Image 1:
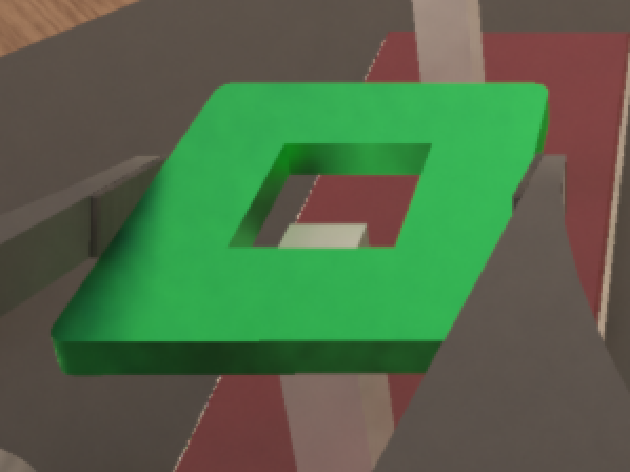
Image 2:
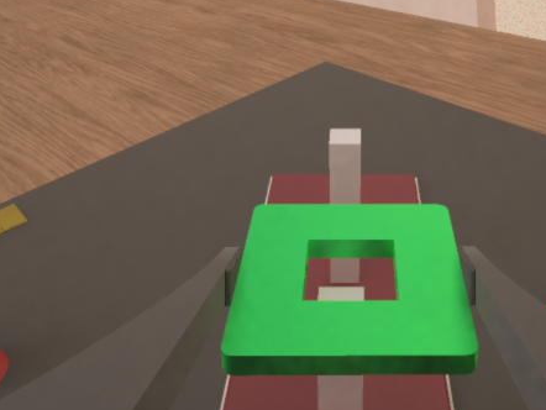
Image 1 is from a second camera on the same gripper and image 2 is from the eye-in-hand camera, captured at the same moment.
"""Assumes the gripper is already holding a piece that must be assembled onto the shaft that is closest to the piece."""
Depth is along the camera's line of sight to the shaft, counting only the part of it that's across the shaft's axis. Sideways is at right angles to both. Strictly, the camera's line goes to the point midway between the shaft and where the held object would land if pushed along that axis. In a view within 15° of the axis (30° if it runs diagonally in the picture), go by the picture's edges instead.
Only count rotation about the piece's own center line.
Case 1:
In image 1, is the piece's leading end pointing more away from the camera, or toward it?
away
